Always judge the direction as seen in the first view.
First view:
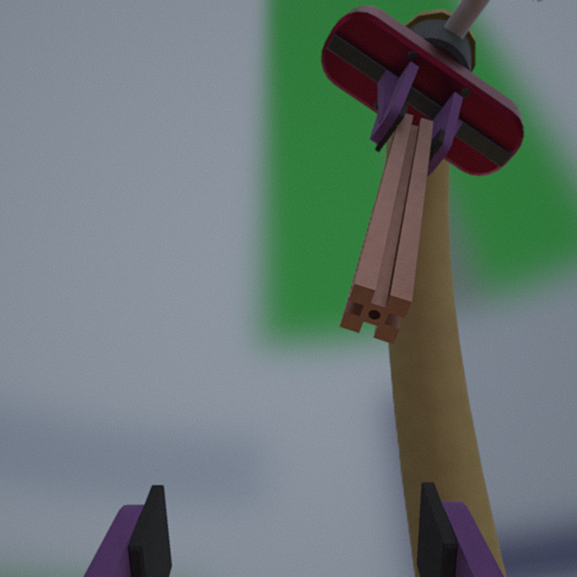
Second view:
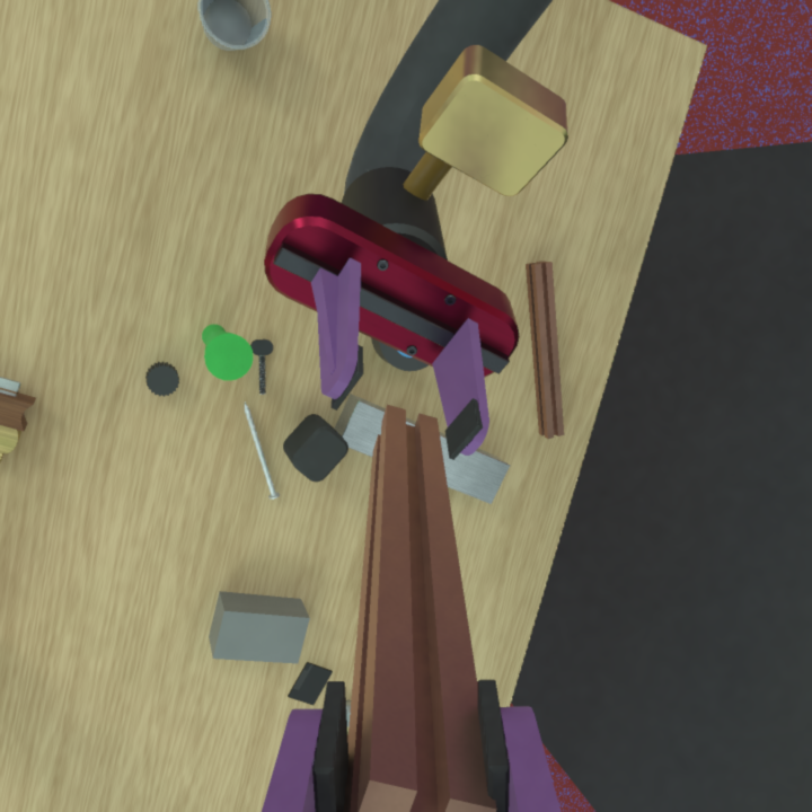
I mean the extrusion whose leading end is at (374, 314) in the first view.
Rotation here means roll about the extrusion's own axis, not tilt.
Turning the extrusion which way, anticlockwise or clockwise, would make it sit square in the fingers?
clockwise

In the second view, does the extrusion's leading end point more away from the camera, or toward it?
away

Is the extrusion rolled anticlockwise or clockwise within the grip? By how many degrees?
anticlockwise, 17°
